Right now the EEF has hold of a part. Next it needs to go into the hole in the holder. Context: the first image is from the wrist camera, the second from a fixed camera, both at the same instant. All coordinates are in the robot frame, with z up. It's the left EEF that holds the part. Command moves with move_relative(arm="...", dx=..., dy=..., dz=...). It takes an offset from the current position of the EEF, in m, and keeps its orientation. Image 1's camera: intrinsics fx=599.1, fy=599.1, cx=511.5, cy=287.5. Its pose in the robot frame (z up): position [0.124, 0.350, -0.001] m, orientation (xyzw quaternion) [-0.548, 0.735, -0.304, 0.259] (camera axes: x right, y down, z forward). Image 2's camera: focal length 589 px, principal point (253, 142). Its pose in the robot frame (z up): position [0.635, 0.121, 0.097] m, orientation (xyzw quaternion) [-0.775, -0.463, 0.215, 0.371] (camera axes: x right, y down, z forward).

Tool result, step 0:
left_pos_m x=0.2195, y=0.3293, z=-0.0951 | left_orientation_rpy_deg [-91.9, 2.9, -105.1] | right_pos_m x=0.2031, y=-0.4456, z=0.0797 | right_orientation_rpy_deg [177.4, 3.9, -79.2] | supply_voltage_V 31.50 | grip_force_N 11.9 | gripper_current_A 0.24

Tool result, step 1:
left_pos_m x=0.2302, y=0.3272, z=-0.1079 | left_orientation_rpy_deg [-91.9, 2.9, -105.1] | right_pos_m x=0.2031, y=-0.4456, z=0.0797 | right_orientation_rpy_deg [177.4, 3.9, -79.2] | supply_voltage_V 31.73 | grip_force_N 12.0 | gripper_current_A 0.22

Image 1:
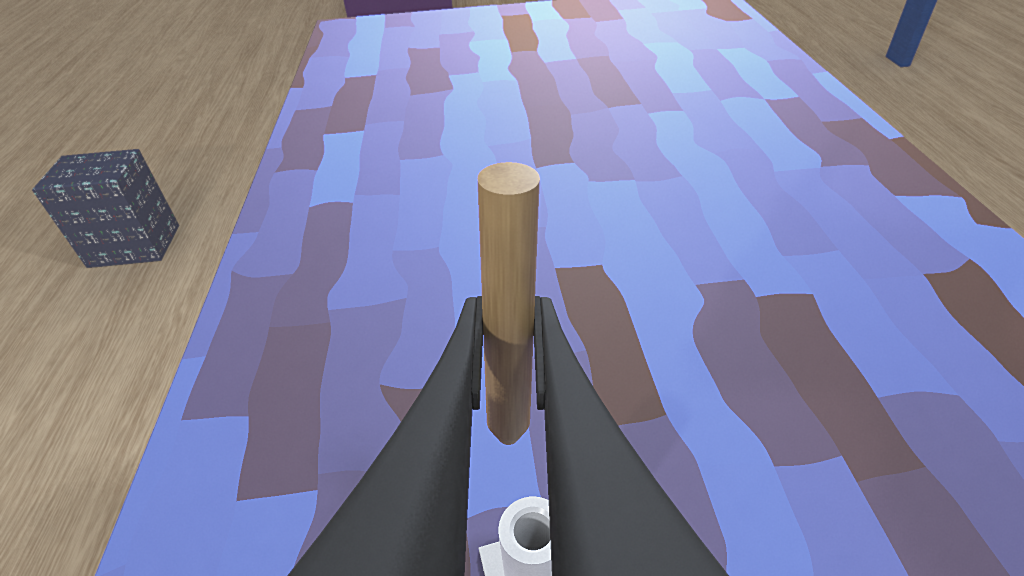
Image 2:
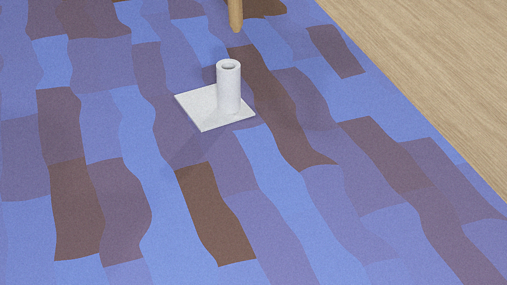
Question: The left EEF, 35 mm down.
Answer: move_relative(arm="left", dx=0.0000, dy=0.0000, dz=-0.0350)
